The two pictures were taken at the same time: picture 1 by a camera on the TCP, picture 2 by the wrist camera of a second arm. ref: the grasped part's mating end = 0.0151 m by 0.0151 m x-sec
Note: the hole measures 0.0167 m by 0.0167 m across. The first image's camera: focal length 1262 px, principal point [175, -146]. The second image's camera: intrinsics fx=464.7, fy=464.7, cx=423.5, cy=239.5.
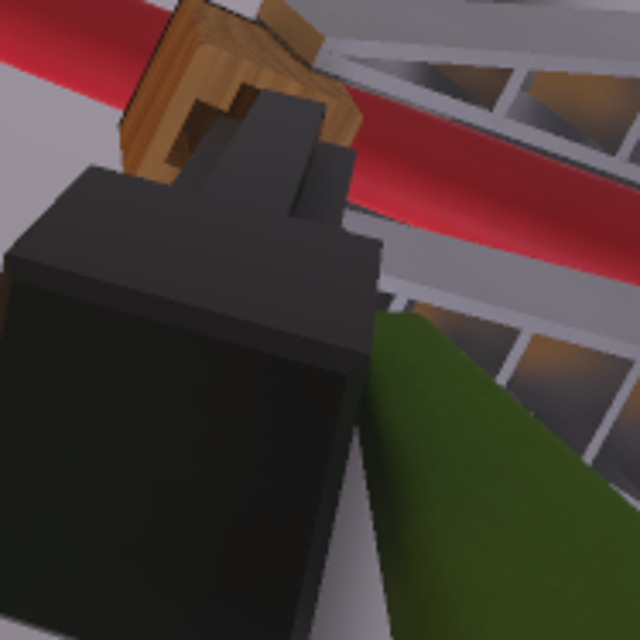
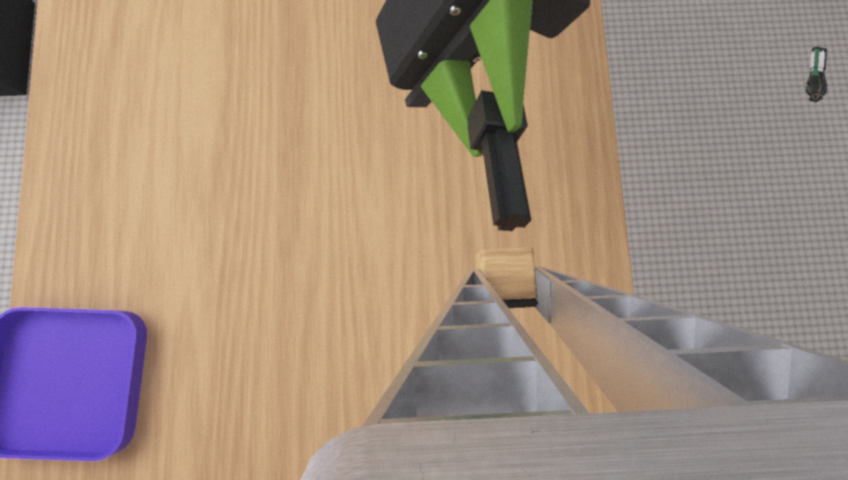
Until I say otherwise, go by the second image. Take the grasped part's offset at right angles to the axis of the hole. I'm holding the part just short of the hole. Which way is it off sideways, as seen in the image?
Right.
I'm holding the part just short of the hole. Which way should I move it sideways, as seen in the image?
Left.
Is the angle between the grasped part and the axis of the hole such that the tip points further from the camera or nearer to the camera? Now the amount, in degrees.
nearer, 17°
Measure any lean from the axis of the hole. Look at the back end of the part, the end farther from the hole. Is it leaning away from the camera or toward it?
Away
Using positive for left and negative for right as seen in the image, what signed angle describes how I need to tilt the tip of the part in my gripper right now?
4°
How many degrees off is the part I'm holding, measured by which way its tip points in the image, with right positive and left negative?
4°
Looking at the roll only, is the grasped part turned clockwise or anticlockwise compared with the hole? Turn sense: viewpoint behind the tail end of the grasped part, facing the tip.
anticlockwise
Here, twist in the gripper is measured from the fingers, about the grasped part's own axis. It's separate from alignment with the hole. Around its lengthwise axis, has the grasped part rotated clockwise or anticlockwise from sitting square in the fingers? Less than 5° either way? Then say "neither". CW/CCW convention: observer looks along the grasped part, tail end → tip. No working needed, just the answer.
clockwise
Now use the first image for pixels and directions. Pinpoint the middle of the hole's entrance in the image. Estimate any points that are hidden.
[244, 158]
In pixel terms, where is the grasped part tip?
[281, 163]
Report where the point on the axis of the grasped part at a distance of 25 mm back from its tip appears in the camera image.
[247, 241]
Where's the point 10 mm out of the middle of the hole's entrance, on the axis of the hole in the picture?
[256, 193]
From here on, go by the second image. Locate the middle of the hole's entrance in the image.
[502, 252]
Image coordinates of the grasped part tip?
[512, 222]
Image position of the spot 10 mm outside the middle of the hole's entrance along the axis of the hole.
[501, 229]
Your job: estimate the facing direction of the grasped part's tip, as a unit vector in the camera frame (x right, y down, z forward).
[0.06, 0.89, -0.45]
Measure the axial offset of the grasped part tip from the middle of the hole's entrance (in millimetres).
13 mm
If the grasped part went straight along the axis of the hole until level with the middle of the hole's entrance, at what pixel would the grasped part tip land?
[514, 251]
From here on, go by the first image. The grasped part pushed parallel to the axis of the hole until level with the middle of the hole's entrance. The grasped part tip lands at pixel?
[263, 121]
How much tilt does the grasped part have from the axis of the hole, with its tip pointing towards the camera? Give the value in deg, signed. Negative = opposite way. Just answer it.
-12
